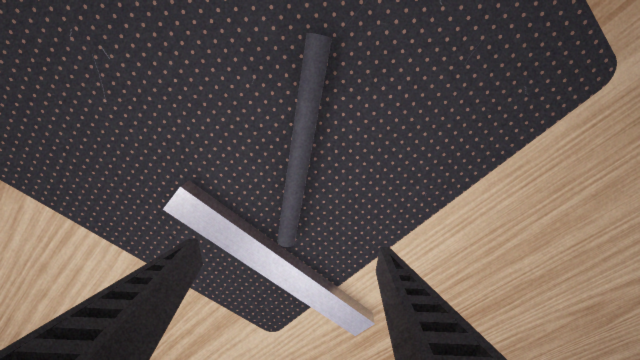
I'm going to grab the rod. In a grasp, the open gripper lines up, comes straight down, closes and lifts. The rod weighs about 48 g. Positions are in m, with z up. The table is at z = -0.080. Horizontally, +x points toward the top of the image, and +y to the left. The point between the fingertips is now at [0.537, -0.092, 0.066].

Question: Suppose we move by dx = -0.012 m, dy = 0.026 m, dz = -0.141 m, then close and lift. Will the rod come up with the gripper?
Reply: Yes.

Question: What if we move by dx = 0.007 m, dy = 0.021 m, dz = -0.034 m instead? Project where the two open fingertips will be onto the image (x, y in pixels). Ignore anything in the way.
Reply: [186, 190] and [319, 195]

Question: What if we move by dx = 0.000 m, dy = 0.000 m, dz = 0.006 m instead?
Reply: [192, 263] and [380, 271]

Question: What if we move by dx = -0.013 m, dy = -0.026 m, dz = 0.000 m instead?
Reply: [276, 280] and [443, 287]

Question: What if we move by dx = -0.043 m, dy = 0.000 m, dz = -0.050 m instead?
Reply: [253, 251] and [354, 255]

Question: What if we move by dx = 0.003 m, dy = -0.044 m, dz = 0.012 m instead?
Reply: [323, 275] and [532, 283]

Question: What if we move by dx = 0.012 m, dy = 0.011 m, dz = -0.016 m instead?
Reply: [185, 199] and [343, 206]

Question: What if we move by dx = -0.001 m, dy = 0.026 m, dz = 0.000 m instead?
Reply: [128, 252] and [304, 260]
